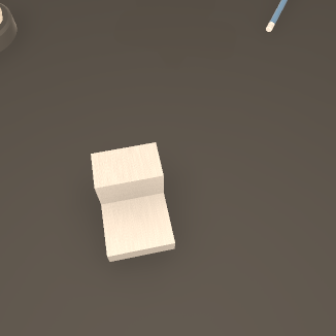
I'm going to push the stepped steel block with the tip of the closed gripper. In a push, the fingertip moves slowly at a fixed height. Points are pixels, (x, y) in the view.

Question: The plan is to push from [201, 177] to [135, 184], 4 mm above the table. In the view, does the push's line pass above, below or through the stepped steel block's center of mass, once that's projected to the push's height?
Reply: Above it

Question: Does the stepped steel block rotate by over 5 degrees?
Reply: Yes
